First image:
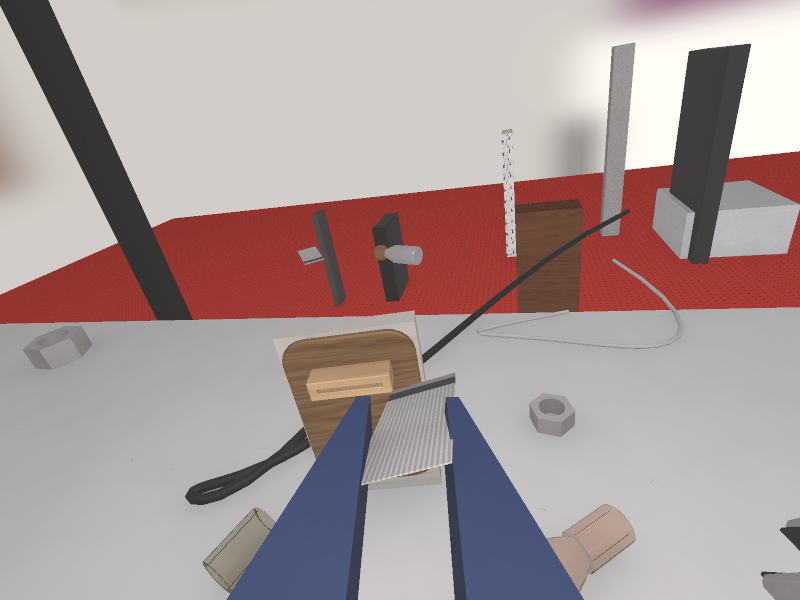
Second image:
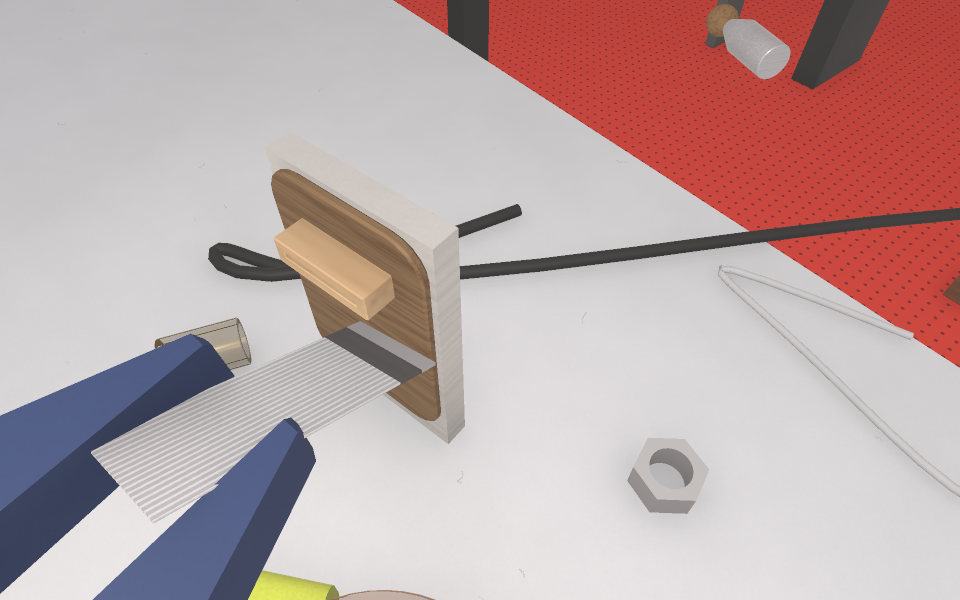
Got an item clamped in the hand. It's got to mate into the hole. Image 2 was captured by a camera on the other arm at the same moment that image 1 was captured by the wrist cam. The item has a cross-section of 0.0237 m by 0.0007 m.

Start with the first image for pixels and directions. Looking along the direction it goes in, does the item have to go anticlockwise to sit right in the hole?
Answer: No
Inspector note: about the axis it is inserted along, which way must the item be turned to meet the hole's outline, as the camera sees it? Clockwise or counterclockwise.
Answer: clockwise
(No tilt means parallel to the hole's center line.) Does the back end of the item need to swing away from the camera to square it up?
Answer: Yes
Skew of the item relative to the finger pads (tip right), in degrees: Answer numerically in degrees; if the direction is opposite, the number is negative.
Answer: 7
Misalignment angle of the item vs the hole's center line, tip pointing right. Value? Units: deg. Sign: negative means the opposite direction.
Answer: 8
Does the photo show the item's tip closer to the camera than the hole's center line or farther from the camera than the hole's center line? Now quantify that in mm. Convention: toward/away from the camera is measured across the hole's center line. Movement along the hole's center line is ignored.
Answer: 7.4 mm closer
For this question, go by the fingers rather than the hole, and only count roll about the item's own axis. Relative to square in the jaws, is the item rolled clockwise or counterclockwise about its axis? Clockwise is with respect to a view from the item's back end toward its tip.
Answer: Counterclockwise
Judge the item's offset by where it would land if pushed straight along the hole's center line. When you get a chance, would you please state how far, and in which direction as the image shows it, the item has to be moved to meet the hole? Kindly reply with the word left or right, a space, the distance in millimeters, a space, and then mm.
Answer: left 26.6 mm
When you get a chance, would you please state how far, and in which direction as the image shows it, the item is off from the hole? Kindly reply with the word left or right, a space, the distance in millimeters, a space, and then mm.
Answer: right 26.6 mm
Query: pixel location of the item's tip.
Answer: (423, 382)
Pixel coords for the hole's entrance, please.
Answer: (349, 388)
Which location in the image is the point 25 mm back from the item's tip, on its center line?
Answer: (416, 411)
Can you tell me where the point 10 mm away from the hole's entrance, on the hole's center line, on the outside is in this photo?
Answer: (345, 407)
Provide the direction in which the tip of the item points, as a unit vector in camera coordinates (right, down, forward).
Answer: [0.14, -0.15, 0.98]
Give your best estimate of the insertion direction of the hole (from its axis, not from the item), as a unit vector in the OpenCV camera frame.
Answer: [0.02, -0.46, 0.89]
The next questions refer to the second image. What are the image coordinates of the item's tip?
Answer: (396, 342)
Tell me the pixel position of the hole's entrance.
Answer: (319, 278)
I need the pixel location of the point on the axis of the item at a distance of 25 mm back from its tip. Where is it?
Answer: (299, 389)
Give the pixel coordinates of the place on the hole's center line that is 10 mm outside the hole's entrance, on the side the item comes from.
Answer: (286, 304)
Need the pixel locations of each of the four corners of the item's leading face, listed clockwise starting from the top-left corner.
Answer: (361, 321), (434, 361), (434, 364), (361, 324)
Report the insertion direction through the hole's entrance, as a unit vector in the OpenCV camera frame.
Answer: [0.63, -0.60, 0.50]
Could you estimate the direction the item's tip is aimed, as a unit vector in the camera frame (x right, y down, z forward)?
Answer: [0.64, -0.32, 0.70]
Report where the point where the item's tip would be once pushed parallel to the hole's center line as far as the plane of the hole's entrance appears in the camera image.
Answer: (403, 335)
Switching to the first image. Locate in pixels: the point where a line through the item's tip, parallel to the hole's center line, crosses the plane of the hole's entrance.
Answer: (423, 378)
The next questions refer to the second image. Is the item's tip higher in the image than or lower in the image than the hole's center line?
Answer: Lower
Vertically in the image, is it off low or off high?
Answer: Low
